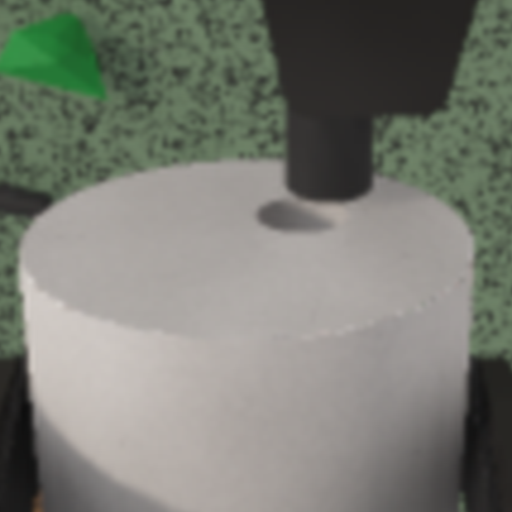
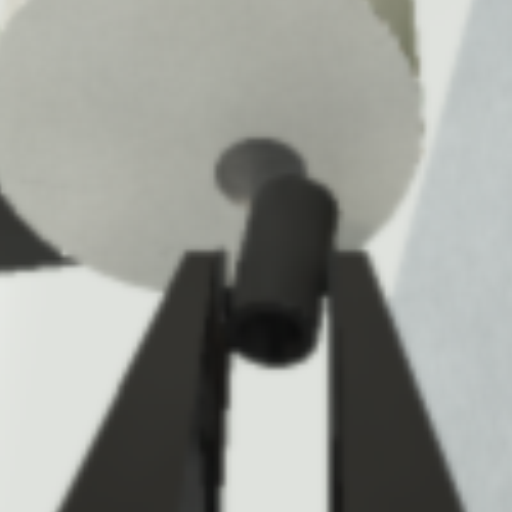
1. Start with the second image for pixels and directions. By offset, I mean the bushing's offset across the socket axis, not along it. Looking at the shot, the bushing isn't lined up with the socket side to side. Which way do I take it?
Left
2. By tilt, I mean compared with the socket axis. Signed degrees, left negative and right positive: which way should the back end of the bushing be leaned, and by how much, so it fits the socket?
+6°
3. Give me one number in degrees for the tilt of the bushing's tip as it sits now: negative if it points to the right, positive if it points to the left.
-6°
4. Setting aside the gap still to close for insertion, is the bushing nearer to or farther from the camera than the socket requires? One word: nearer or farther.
farther
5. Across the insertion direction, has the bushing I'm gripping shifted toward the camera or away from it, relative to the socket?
It has shifted away from the camera.
